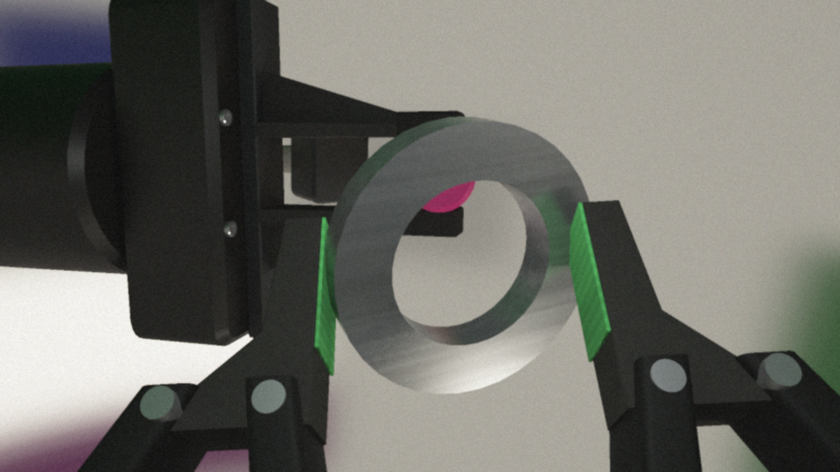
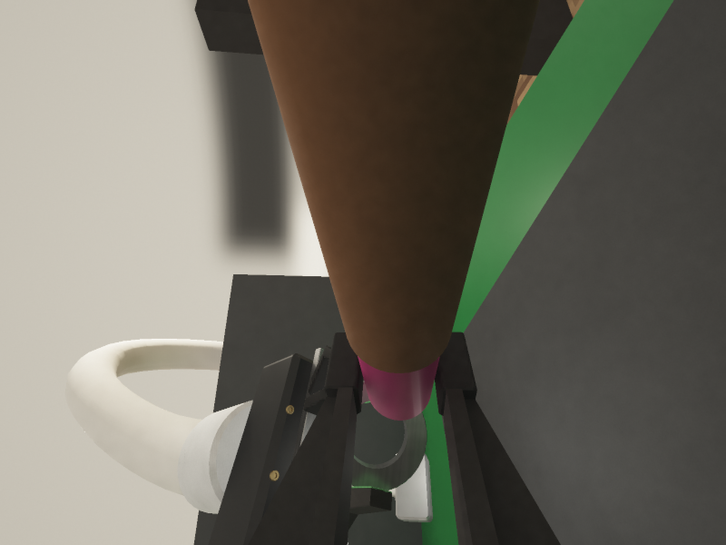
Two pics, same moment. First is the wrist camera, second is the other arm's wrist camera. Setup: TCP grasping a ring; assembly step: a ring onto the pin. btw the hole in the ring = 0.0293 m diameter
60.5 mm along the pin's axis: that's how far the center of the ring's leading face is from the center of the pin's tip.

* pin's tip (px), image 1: (440,176)
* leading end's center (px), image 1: (455,251)
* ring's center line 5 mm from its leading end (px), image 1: (467,260)
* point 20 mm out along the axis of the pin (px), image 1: (446,180)
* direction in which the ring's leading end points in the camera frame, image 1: [-0.37, -0.28, 0.89]
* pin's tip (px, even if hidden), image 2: (398,388)
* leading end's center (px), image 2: (376,433)
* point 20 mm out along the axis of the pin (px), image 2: (399,405)
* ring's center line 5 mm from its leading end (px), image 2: (375,431)
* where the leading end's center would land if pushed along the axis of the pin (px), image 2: (365,393)
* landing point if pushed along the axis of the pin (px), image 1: (432,215)
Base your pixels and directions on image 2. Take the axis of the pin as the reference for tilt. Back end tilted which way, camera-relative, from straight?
Away from the camera.
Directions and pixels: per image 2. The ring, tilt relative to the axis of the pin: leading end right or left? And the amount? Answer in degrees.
right, 6°
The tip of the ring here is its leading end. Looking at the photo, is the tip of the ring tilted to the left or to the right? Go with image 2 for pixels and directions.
To the right.
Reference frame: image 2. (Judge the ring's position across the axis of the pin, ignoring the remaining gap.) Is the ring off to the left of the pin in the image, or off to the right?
It's off to the left.
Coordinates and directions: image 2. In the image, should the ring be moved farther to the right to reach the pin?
Yes
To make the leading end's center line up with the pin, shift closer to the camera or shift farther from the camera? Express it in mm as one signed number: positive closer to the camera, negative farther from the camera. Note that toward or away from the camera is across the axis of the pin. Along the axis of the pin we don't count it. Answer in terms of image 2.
-0.3
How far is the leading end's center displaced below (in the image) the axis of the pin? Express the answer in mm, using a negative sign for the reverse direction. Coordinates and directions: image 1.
10.9
